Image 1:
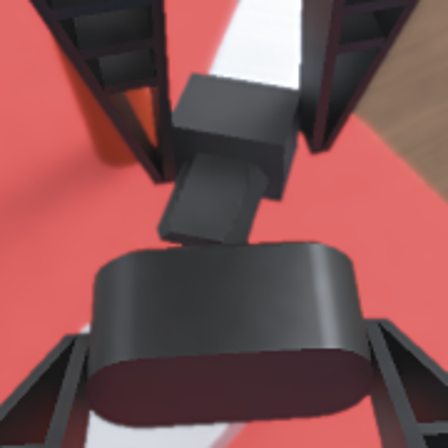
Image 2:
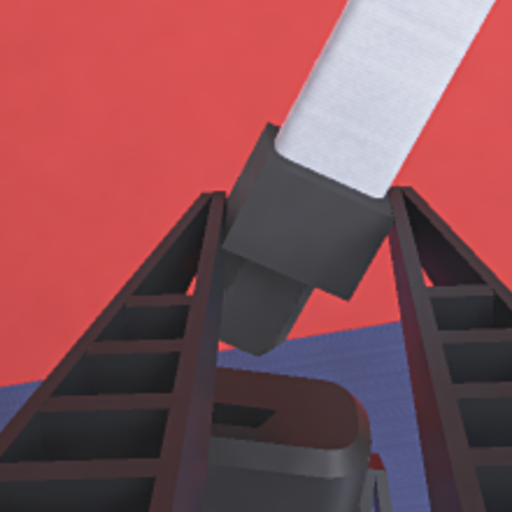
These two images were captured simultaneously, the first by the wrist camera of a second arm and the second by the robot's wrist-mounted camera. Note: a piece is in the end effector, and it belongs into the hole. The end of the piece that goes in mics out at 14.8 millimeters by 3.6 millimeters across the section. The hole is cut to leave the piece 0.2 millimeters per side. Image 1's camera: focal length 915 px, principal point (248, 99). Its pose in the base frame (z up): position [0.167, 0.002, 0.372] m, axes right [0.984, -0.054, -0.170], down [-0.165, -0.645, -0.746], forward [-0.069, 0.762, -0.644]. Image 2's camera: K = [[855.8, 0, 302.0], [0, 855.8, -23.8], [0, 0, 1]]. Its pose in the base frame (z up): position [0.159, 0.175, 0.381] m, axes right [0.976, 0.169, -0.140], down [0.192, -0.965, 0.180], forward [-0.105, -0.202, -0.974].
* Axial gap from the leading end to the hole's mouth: 8.0 mm
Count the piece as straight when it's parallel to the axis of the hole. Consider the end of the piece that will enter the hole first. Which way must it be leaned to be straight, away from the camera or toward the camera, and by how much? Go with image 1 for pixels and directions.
Away from the camera, 3°
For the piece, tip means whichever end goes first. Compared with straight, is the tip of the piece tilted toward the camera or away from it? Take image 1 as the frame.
The tip is tilted 3° toward the camera.
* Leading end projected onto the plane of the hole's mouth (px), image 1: (197, 287)
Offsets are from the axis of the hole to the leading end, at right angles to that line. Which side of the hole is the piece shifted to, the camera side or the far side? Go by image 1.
The far side, 5.7 mm.
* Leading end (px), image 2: (234, 341)
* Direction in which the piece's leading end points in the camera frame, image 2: [-0.45, 0.87, 0.19]
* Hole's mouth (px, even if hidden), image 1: (195, 264)
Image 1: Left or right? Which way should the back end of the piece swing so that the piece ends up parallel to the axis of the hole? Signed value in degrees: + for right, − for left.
-18
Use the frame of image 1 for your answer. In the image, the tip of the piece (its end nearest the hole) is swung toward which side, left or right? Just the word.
left
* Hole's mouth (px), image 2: (224, 413)
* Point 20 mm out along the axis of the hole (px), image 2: (243, 297)
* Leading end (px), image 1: (196, 242)
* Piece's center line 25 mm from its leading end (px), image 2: (309, 204)
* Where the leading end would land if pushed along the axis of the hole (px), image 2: (227, 384)
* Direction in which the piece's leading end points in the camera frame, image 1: [-0.24, 0.64, -0.73]
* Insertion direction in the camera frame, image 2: [-0.16, 0.95, 0.27]
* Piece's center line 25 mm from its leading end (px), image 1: (236, 133)
